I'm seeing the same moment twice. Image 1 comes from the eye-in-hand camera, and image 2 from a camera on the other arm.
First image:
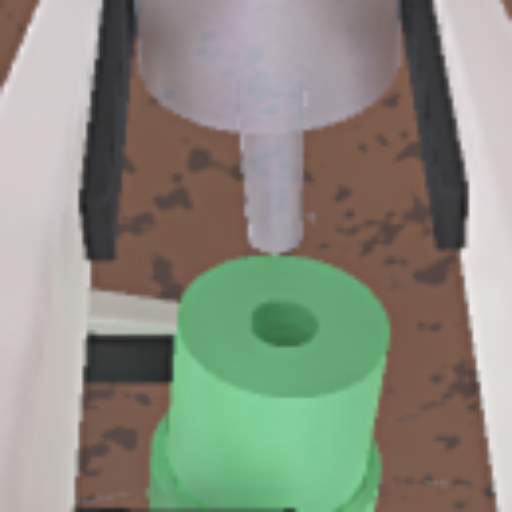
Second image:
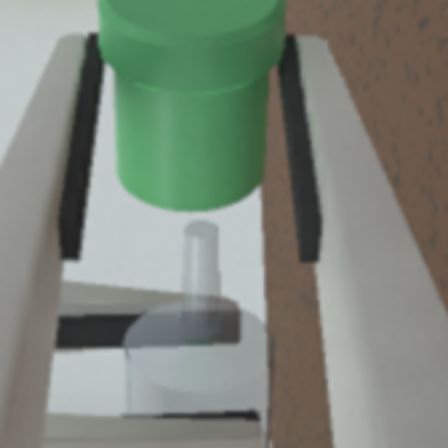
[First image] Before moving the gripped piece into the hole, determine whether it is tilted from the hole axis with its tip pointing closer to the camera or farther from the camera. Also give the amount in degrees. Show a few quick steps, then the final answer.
Tip at (275, 236)
20 mm back along its center line: (268, 40)
If it were straight, that would be at (298, 39)
The difference has a component of 3.0 px closer to the camera
At about 7.03 px/mm, that's 3.0 / 7.03 = 0.4 mm
Its rear end leans asin(0.4 / 20) = 1° that way, so its tip points farther from the camera
So: 1 deg farther
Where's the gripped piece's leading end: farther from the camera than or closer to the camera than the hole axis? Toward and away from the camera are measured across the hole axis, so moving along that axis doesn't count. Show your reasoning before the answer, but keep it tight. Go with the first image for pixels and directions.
The first image: tip at (275, 236), hole at (283, 323)
The second image: tip at (201, 228), hole at (190, 166)
Let g be the gap along the axis, d the offset away from the first image's camera, and s the offset to the right in the first image
s ≈ -1.6 mm
In the first image it looks 7.2 mm out along the axis: 0.74 g + 0.68 d + 0.01 s = 7.2
In the second image it looks 1.4 mm across the axis (right is positive): 0.98 d - 0.18 s = 1.4
Solving: g = 8.7 mm, d = 1.1 mm
So: farther
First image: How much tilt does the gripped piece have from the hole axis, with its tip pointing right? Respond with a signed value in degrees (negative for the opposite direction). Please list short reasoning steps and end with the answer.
Tip at (275, 236)
20 mm back along its center line: (268, 40)
If it were straight, that would be at (298, 39)
The difference has a component of 29.4 px left
At about 12.92 px/mm, that's 29.4 / 12.92 = 2.3 mm
Its rear end leans asin(2.3 / 20) = 7° that way, so its tip points right
So: 7
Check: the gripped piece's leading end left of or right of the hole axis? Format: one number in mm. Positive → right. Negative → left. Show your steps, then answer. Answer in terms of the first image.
Tip at (275, 236), hole at (283, 323)
Gap along the axis ≈ 8.8 mm
Pushed straight in, it lands at (266, 312)
Its miss has a component of 18.9 px left
Scale that way ≈ 11.56 px/mm
Offset = 18.9 / 11.56 = 1.6 mm
So: -1.6
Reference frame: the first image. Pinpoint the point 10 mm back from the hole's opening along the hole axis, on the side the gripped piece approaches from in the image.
(294, 236)
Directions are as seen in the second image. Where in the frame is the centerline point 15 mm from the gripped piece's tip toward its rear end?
(200, 323)
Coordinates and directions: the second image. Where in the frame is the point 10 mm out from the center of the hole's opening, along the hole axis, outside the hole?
(190, 229)
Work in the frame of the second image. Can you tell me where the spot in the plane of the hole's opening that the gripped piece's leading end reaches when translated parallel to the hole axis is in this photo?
(202, 173)
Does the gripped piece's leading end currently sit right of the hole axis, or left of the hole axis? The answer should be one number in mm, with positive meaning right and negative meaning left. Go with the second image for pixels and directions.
1.4
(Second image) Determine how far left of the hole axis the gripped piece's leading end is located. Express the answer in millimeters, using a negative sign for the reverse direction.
-1.4
